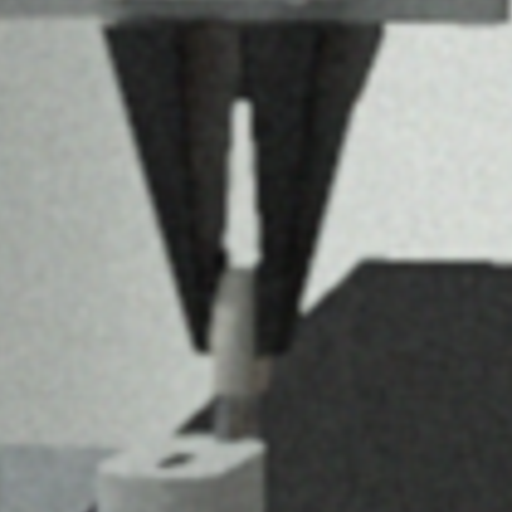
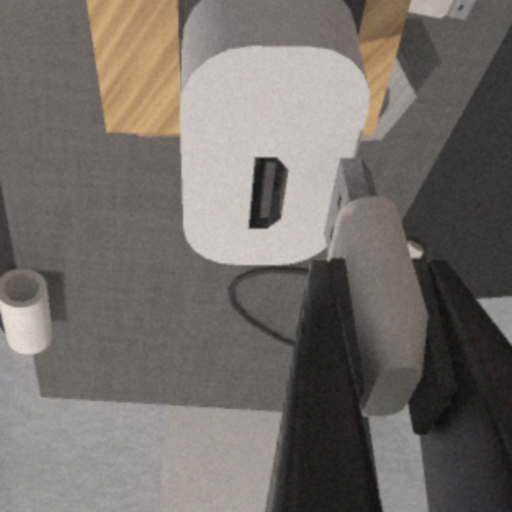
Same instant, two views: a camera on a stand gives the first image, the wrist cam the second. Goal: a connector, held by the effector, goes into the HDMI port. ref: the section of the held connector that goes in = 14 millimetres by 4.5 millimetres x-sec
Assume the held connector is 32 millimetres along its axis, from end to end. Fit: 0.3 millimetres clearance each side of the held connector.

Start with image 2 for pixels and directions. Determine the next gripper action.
Tilt the connector's rear end 2° to the left, pivoting on its tip. Shift the connector 11.2 mm to the left and 1.5 mm further from the camera. Then push it straight in.

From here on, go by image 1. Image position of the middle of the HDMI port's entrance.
(177, 460)

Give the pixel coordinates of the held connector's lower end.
(237, 438)

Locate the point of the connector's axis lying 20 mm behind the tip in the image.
(242, 332)

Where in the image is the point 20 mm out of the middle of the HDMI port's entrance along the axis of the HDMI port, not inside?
(177, 354)

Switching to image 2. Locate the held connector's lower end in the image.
(346, 196)

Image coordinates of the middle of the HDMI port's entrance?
(268, 195)

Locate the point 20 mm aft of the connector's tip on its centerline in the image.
(372, 309)

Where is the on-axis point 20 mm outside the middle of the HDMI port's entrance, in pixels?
(275, 303)

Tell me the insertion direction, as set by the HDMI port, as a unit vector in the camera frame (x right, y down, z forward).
[0.00, -0.84, 0.54]

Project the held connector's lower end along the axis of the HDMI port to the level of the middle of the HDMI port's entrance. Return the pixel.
(343, 175)

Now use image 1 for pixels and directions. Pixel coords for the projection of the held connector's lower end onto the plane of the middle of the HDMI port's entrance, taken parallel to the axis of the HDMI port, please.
(237, 459)
